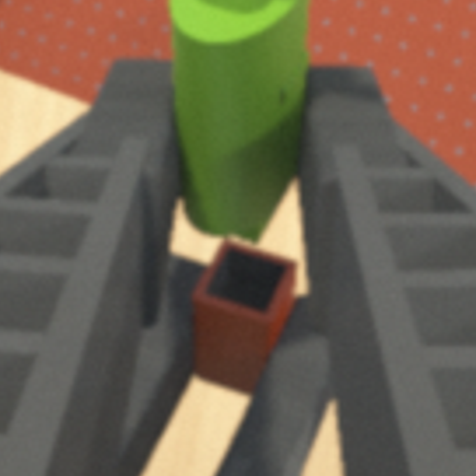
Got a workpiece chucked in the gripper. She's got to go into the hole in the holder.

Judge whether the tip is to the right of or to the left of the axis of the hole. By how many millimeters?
1.3 mm left
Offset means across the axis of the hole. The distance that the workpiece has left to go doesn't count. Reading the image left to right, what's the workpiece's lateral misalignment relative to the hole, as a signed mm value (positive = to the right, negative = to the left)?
-1.3 mm
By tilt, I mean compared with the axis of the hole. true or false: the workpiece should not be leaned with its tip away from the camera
true
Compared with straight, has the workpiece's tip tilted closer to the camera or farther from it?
Farther from the camera.
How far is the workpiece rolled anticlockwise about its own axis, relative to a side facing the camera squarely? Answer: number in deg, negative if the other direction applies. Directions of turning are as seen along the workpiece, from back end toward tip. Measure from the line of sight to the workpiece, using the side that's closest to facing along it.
-25
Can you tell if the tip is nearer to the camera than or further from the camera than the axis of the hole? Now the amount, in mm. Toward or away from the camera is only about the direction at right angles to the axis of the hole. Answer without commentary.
3.8 mm nearer
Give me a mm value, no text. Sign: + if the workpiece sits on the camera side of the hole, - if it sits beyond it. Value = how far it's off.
3.8
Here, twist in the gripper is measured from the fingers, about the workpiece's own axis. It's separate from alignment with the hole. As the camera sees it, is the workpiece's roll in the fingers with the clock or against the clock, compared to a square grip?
with the clock
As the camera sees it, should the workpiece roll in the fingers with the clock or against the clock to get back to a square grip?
against the clock
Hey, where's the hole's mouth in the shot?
(246, 279)
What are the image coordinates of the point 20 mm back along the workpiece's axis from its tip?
(241, 118)
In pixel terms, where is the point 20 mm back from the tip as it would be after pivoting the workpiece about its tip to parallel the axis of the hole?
(243, 113)
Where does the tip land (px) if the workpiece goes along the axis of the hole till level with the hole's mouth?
(237, 297)
